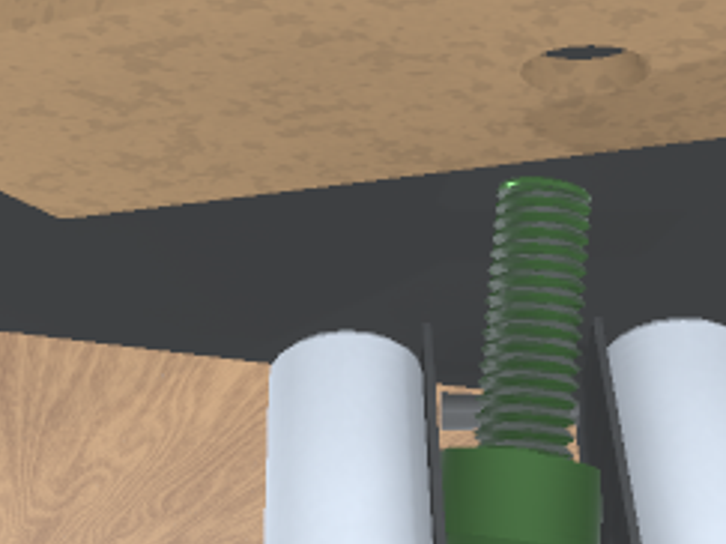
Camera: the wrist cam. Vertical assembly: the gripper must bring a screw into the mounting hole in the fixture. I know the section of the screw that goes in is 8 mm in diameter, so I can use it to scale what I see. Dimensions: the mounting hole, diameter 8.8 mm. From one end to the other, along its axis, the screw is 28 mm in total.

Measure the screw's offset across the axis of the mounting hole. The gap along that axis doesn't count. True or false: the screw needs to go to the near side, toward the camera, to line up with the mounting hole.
True

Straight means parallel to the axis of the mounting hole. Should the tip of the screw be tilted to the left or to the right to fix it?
The tip should be tilted to the left.

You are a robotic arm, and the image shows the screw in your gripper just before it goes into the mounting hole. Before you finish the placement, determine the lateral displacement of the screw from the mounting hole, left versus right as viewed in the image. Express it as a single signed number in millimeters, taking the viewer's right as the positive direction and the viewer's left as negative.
-3.5 mm

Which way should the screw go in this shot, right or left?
It should go right.

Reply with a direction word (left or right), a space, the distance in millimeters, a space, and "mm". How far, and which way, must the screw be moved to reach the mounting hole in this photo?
right 3.5 mm
